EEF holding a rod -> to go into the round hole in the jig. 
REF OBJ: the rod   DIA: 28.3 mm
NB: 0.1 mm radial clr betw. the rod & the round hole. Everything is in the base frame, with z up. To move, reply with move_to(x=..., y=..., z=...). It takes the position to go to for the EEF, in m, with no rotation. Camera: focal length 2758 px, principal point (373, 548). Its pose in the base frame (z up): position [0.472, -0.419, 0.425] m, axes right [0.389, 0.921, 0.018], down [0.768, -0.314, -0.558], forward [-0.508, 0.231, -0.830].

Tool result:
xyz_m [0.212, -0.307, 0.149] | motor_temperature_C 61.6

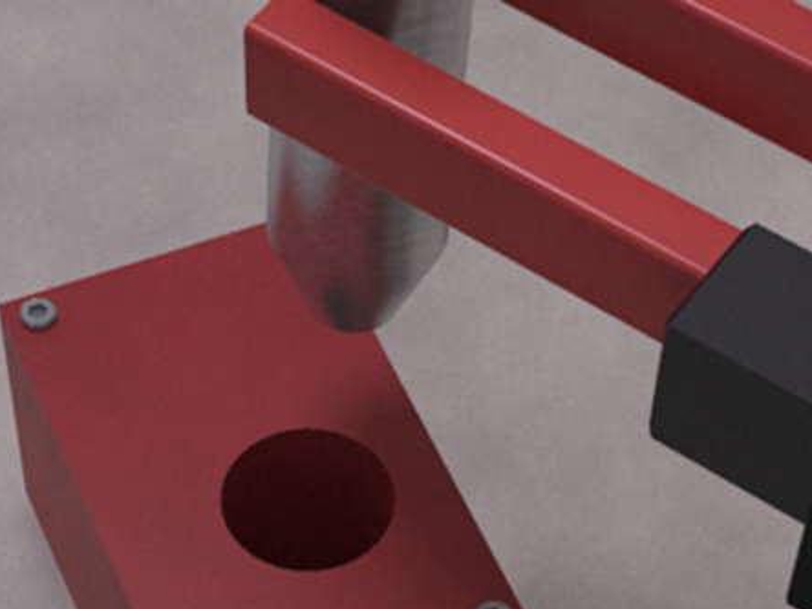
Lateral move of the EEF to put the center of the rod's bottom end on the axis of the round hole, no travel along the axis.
move_to(x=0.228, y=-0.321, z=0.149)

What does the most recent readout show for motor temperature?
61.6 C

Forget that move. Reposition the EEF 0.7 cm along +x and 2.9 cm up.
move_to(x=0.219, y=-0.307, z=0.178)
